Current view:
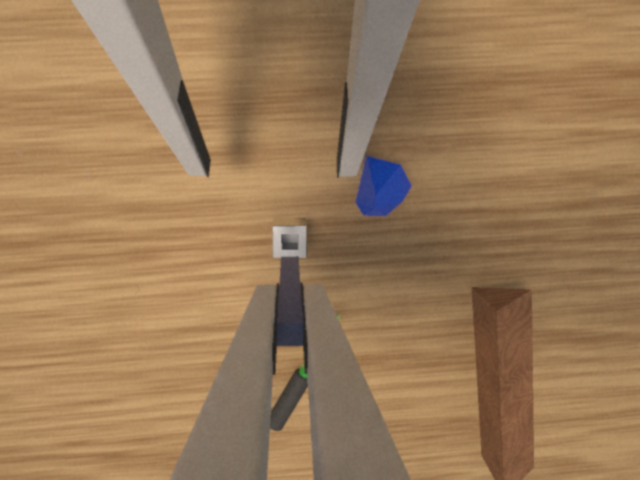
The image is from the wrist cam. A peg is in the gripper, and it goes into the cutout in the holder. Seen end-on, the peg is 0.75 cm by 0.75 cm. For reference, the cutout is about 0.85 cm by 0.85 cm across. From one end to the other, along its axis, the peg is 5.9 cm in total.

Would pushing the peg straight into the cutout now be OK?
Yes. It's lined up and straight, so slide it straight in.
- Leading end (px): (289, 264)
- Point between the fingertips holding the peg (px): (289, 293)
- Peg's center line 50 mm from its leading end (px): (289, 320)
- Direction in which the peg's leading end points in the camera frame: [-0.07, -0.29, 0.95]
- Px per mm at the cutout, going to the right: 2.0
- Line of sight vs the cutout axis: 16.9 deg
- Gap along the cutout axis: 32.9 mm
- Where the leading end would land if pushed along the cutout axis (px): (289, 242)
